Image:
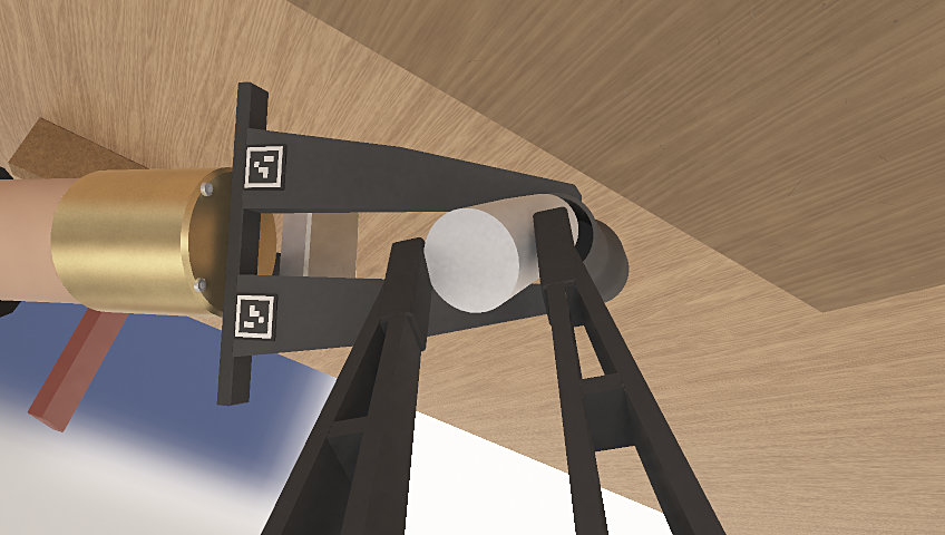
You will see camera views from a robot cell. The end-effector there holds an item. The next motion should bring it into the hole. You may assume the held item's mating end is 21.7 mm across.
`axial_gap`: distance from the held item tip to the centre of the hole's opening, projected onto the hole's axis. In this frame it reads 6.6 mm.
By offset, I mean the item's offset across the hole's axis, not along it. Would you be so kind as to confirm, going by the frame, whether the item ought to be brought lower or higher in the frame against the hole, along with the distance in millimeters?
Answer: Lower, 1.3 mm
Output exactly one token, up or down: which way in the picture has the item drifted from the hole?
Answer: up
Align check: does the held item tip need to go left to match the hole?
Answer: No
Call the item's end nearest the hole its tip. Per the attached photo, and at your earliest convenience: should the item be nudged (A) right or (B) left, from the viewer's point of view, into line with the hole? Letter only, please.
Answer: A
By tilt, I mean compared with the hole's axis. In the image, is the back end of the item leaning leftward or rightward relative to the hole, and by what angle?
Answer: Leftward, 13°
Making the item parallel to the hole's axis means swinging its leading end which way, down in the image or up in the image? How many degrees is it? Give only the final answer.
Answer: Down, 16 degrees
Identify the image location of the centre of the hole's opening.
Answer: [553, 235]
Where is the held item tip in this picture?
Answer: [545, 228]
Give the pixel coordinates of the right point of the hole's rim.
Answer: [593, 234]
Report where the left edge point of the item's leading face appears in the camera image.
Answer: [513, 228]
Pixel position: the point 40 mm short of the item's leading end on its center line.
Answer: [481, 256]
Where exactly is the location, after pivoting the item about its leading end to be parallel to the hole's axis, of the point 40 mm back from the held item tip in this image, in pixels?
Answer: [517, 204]
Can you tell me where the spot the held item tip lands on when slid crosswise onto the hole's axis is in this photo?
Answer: [550, 233]
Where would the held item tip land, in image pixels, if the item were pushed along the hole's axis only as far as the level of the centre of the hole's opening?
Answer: [548, 231]
